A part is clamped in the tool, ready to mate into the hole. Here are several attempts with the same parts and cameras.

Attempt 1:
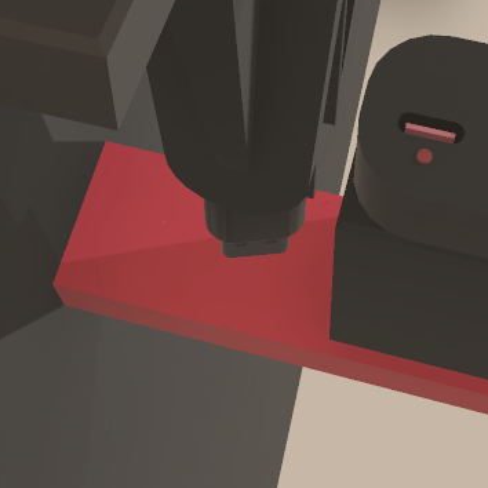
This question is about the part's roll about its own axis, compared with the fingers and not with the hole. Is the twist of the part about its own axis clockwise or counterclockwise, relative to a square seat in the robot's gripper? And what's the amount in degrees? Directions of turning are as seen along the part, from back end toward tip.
22° counterclockwise
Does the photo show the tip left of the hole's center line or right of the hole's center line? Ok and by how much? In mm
21 mm left
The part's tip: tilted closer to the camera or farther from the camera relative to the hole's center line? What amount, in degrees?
10° closer
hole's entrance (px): x=431, y=127

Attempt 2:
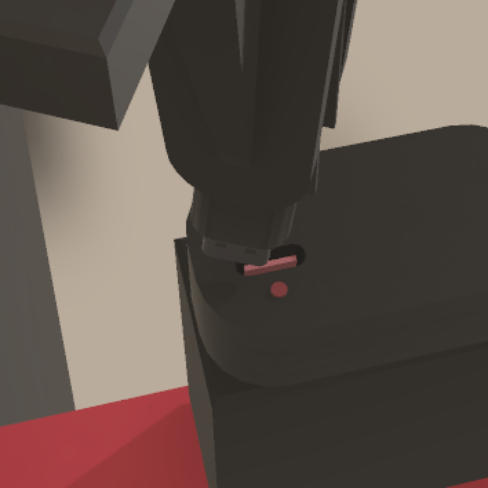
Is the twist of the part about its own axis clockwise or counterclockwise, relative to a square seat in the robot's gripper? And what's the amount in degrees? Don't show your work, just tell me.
5° counterclockwise
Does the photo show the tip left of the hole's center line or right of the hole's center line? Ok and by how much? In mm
4 mm left
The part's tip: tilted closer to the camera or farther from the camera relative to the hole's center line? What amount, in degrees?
2° closer
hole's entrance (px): x=270, y=259

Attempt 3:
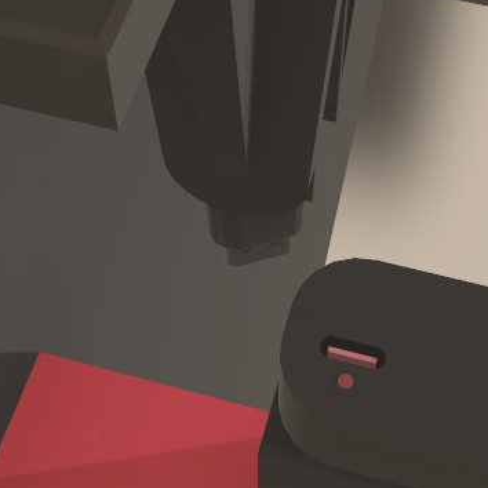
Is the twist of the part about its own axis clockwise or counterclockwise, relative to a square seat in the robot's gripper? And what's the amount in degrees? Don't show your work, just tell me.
31° counterclockwise
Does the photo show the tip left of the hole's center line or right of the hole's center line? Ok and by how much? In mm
13 mm left
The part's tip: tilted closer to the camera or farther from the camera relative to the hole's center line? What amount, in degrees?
1° closer
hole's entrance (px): x=352, y=352

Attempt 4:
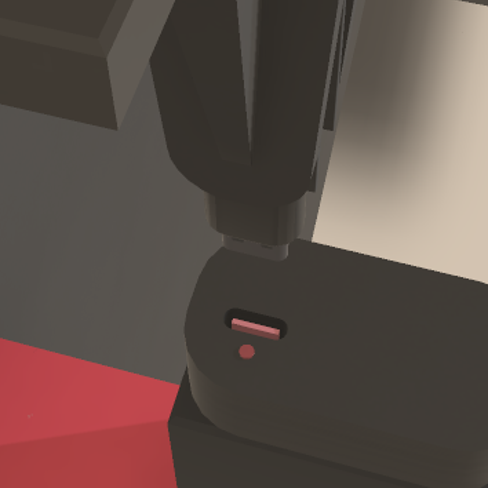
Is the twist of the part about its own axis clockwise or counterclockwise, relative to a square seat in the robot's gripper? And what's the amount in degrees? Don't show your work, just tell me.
0°
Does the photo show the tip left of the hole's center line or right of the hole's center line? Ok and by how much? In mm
0 mm
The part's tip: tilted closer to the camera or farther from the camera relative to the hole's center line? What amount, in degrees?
0°
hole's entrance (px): x=255, y=323

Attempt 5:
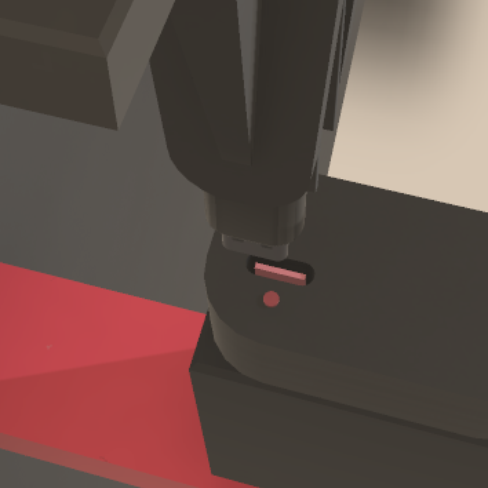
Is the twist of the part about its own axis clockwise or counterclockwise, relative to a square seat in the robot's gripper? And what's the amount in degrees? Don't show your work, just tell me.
0°
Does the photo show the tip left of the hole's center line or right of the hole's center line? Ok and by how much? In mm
3 mm left
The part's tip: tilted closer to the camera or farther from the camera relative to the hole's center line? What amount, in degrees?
5° closer
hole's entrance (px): x=280, y=268

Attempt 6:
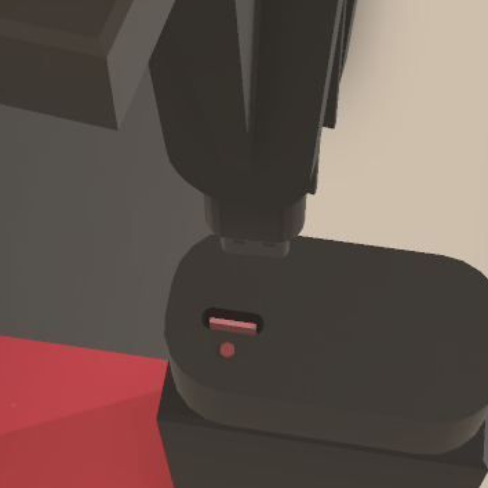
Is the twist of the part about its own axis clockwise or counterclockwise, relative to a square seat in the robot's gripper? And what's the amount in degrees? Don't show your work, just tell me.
9° counterclockwise
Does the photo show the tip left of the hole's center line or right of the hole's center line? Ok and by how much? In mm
3 mm right
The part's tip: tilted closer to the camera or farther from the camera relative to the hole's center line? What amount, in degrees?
5° closer
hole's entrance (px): x=232, y=321

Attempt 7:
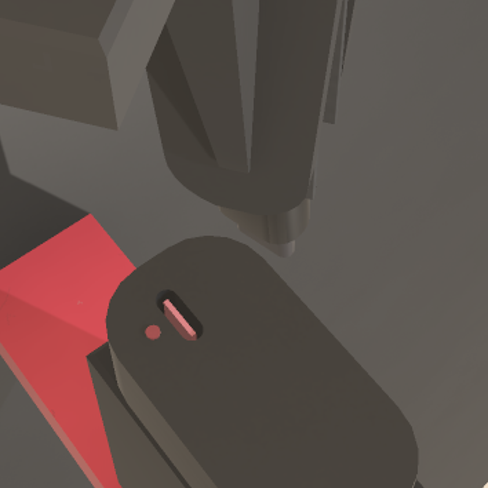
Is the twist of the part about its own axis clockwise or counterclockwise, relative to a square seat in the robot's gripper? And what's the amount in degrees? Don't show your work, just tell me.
22° clockwise
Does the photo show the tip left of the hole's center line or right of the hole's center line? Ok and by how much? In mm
12 mm right
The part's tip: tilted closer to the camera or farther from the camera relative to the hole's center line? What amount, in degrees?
2° farther
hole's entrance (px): x=179, y=314

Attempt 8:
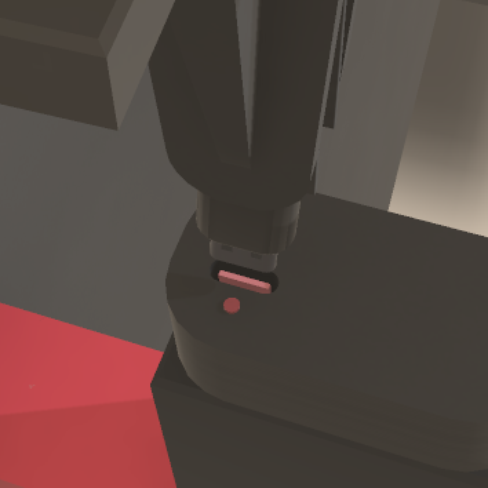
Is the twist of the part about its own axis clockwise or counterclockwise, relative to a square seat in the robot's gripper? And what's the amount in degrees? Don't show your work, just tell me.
0°
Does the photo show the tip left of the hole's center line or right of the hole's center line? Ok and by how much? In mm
0 mm
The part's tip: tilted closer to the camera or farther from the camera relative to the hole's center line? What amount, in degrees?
2° closer
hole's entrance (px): x=244, y=276
